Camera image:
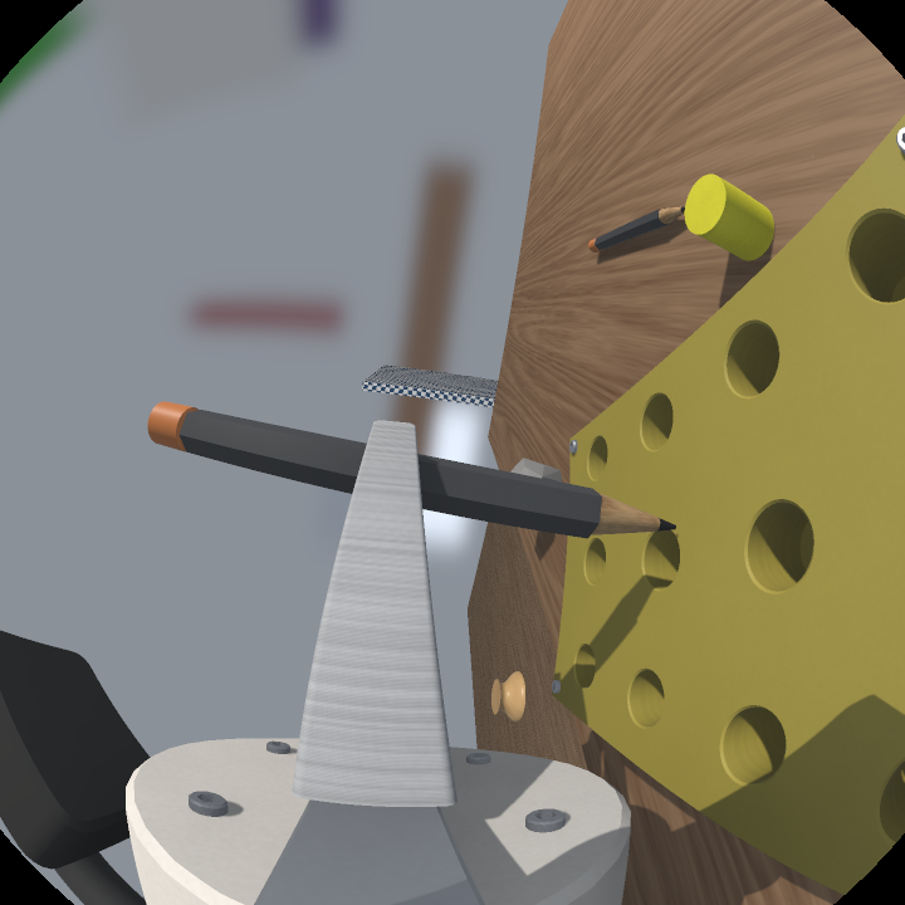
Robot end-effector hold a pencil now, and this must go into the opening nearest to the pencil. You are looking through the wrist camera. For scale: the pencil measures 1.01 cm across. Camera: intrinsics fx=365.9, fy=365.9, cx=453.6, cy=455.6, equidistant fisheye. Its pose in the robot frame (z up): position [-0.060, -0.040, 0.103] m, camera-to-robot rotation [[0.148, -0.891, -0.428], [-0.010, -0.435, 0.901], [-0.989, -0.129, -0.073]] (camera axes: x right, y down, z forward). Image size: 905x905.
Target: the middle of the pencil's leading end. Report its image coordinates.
(675,527)

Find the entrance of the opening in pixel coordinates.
(659,558)

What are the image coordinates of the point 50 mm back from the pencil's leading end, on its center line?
(447,486)

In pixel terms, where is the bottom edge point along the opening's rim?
(656,589)

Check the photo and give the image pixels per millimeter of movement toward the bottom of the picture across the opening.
4.2

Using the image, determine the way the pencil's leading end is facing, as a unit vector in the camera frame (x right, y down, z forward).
[0.98, 0.20, 0.02]

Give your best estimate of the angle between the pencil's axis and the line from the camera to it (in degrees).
53°

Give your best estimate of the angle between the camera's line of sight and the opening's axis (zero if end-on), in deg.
52°

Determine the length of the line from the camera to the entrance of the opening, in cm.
9.1 cm

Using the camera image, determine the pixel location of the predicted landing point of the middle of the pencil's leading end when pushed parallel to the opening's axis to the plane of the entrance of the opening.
(681,527)

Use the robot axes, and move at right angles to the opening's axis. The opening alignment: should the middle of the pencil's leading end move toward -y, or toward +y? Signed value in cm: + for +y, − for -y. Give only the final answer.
0.16

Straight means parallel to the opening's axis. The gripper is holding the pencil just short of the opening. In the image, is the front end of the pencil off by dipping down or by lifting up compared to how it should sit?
down

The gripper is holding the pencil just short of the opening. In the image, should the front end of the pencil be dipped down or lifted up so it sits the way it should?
up

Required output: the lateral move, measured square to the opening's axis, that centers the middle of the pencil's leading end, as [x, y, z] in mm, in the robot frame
[-10.2, 1.6, 0.0]

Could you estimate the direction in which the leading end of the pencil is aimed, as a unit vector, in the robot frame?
[-0.04, -0.08, -1.00]

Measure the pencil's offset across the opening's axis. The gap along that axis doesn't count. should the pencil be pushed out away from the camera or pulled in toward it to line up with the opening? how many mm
pushed out away from the camera, 7.3 mm

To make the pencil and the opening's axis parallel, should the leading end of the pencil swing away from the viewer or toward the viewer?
Away

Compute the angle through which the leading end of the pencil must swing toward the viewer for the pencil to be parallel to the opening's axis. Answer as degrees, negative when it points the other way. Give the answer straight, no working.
-2
